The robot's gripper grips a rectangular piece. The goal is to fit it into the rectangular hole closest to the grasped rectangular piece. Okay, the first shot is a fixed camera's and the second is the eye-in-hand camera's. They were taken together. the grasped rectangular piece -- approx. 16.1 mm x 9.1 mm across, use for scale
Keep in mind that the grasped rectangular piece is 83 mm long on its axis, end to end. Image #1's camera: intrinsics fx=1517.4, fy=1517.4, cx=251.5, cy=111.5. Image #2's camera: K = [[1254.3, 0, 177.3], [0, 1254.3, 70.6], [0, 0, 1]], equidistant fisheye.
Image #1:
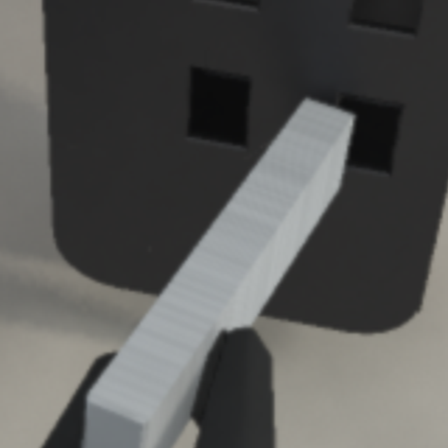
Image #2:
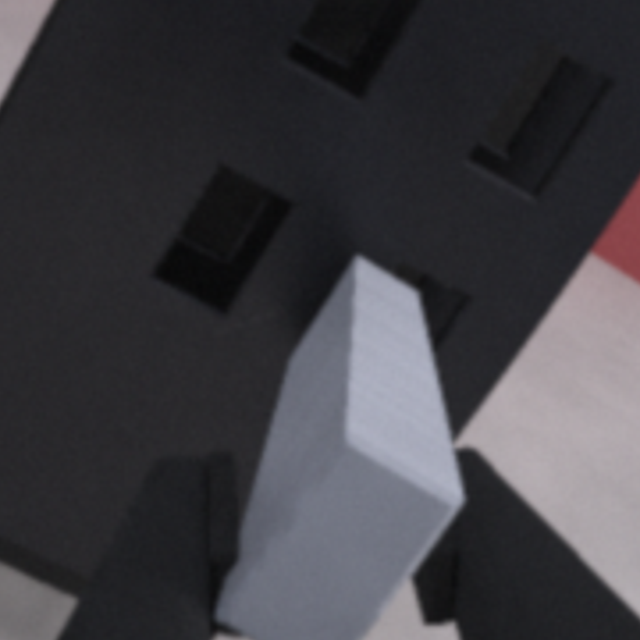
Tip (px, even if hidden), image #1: [323, 141]
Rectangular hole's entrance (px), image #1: [364, 135]
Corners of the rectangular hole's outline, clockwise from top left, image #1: [340, 94], [401, 105], [388, 175], [330, 164]
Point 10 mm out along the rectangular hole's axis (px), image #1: [357, 175]
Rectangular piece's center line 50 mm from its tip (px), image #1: [210, 307]
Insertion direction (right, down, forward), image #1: [0.19, -0.68, 0.71]
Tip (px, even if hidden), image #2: [353, 325]
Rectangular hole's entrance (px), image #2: [398, 335]
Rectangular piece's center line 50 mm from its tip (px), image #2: [347, 430]
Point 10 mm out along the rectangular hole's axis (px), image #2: [407, 370]
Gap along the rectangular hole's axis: 2.7 mm
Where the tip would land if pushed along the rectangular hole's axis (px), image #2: [351, 316]
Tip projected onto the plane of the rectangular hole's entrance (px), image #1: [326, 131]

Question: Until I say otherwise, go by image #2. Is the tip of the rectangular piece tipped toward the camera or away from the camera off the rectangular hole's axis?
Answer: Away

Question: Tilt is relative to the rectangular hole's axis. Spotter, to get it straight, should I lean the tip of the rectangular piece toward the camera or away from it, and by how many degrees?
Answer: Toward the camera, 16°

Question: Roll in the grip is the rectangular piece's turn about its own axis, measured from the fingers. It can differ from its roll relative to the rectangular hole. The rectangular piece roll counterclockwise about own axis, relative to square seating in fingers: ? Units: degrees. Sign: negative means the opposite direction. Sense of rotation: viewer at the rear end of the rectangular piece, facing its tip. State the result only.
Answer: -33

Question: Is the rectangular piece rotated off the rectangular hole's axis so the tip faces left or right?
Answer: Right

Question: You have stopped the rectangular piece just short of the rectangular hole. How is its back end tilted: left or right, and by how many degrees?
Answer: Left, 2°

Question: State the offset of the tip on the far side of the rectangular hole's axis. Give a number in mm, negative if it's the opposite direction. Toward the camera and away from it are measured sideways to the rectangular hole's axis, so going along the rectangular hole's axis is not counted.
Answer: -4.4

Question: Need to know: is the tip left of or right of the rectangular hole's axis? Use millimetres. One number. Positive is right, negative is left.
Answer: -5.5
